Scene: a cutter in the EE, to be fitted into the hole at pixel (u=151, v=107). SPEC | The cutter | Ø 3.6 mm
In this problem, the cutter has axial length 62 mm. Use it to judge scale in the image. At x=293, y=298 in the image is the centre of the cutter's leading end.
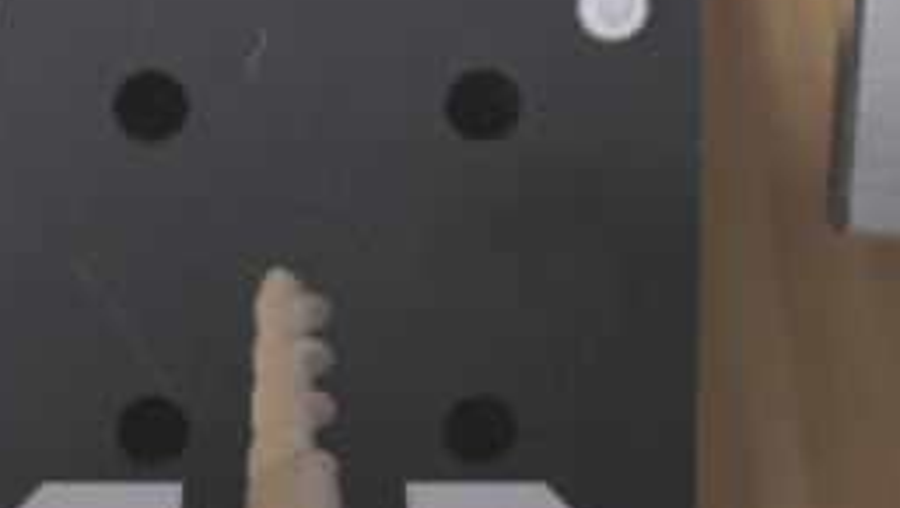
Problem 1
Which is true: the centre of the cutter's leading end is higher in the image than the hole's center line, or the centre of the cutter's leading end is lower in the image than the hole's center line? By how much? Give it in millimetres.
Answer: lower, 4.1 mm
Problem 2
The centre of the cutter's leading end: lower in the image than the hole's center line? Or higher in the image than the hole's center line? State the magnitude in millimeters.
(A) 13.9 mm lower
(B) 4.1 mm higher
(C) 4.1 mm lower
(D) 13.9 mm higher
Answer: C
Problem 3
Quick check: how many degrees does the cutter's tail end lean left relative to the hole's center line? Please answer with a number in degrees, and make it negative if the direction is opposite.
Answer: 0
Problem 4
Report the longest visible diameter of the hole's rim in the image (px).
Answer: 77 px
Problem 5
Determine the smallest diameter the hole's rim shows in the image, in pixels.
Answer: 76 px
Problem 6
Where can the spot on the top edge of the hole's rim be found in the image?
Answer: x=150, y=69
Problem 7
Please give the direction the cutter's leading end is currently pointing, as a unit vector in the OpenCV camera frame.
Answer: [0.00, -0.13, 0.99]
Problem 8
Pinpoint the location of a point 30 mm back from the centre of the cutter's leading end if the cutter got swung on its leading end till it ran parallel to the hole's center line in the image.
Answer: x=292, y=460
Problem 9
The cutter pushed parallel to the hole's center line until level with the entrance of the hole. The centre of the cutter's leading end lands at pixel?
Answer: x=293, y=174
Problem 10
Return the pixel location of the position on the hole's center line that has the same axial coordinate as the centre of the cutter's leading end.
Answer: x=119, y=217
